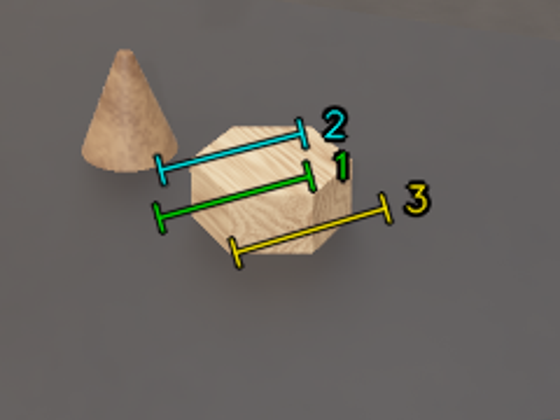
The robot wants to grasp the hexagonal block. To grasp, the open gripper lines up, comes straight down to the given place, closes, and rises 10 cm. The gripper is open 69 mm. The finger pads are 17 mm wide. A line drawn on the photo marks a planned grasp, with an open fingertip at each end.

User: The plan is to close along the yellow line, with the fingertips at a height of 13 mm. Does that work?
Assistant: No
